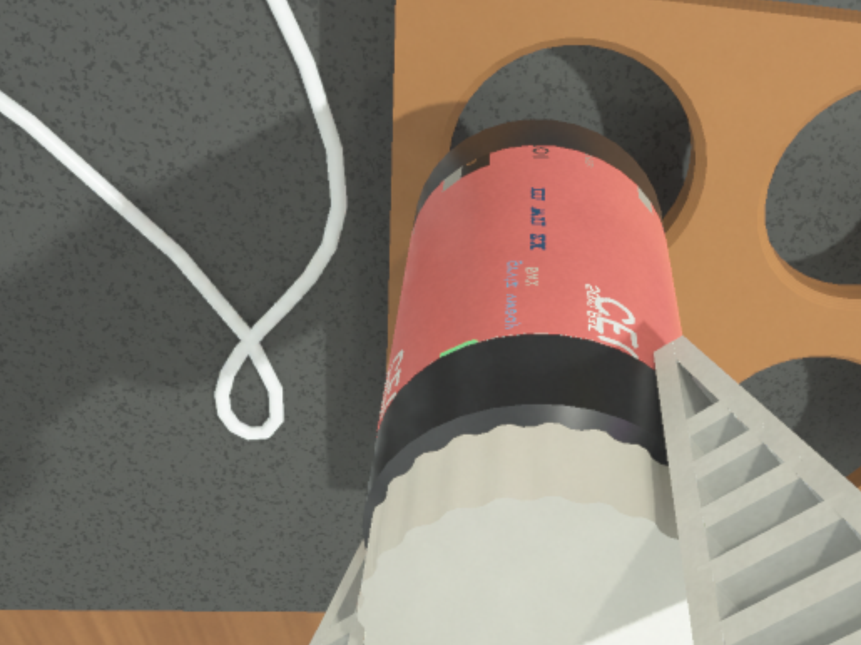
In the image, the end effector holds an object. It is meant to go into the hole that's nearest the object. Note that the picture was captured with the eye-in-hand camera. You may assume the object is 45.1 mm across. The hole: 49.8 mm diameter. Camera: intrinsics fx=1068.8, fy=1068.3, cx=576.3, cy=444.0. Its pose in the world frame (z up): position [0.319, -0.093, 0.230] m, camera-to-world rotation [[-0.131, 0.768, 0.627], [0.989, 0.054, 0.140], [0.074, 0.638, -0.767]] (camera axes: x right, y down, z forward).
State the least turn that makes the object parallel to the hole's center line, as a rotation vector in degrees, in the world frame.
[-2, -2, 0]

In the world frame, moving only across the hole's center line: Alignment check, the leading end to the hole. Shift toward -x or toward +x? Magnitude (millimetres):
-x, 2 mm

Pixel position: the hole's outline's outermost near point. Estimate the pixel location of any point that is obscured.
(559, 49)

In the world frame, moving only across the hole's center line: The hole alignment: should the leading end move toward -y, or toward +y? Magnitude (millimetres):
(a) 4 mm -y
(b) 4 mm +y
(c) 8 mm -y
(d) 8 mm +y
d

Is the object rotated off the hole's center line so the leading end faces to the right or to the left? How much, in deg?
right, 3°

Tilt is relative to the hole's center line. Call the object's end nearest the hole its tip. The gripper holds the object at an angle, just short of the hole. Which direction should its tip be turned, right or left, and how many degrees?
Left, 3 degrees

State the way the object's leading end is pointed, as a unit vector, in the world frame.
[-0.04, 0.04, -1.00]

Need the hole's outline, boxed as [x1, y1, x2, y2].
[448, 48, 696, 281]

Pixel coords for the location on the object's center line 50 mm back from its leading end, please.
(538, 403)

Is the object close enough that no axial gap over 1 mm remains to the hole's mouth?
no

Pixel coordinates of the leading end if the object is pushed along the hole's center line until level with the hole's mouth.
(533, 177)

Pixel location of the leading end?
(538, 230)

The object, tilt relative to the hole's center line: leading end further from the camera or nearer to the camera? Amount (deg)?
nearer, 1°

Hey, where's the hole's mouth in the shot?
(573, 173)

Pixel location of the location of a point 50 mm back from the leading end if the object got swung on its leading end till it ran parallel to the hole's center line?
(554, 394)
